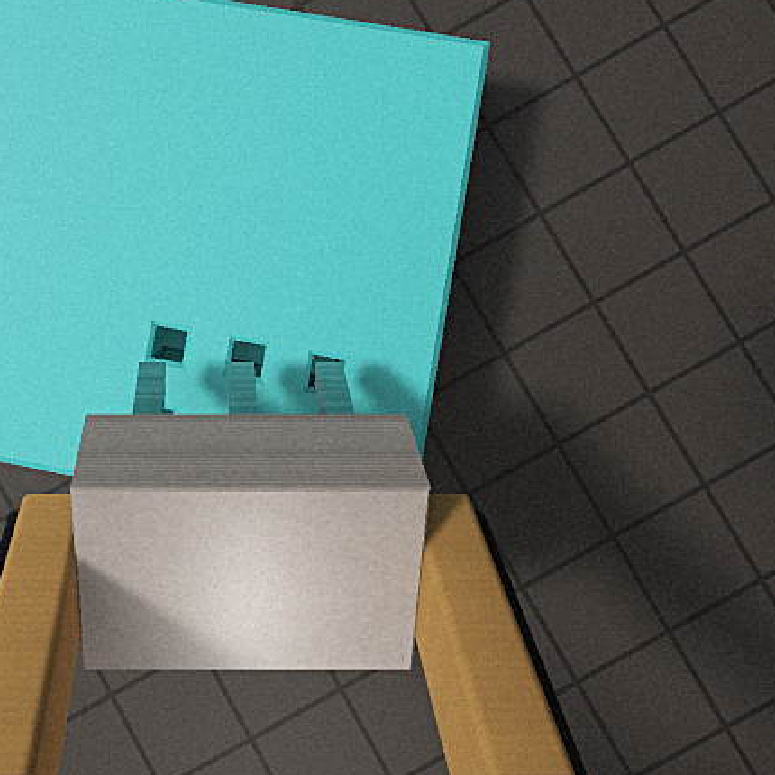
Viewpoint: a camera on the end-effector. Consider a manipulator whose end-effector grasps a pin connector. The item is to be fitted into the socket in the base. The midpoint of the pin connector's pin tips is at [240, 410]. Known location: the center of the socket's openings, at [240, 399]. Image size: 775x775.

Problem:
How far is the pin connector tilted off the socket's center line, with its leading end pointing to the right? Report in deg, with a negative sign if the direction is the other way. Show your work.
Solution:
Leading end at [240, 410]
30 mm back along its center line: [248, 569]
If it were straight, that would be at [231, 457]
The difference has a component of 15.3 px to the right
At about 9.23 px/mm, that's 15.3 / 9.23 = 1.7 mm
Its tail end leans asin(1.7 / 30) = 3° that way, so its leading end points to the left
Answer: -3

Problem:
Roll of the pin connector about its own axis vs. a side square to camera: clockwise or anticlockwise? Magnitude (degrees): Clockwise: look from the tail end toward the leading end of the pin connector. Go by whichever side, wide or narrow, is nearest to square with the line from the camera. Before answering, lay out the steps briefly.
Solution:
Across its leading end, its midline runs from [140, 410] to [339, 410]
Square to the camera, that would run from [141, 415] to [339, 406]
So it's rolled about 3° clockwise
Answer: Clockwise, 3°

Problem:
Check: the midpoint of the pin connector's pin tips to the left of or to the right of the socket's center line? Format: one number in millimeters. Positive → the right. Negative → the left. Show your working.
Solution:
Leading end at [240, 410], socket at [240, 399]
Gap along the axis ≈ 9.9 mm
Pushed straight in, it lands at [242, 399]
Its miss has a component of 1.7 px to the right
Scale that way ≈ 6.7 px/mm
Offset = 1.7 / 6.7 = 0.3 mm
Answer: 0.3

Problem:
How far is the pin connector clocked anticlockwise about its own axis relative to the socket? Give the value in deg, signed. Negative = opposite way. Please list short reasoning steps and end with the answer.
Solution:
Across its leading end, its midline runs from [140, 410] to [339, 410]
Matched to the socket, that would run from [141, 396] to [337, 424]
So it's rolled about 9° anticlockwise
Answer: 9

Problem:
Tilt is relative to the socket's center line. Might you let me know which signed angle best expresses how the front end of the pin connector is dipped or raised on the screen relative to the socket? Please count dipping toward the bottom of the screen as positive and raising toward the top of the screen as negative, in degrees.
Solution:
-25°

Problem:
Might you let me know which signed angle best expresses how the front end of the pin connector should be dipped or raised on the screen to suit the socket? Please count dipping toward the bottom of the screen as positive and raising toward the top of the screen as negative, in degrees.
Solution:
+25°

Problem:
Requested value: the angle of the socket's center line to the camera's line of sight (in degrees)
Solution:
9°

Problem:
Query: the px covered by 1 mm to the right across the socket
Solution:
6.7

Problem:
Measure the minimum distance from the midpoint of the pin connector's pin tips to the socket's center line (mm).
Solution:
0.3 mm
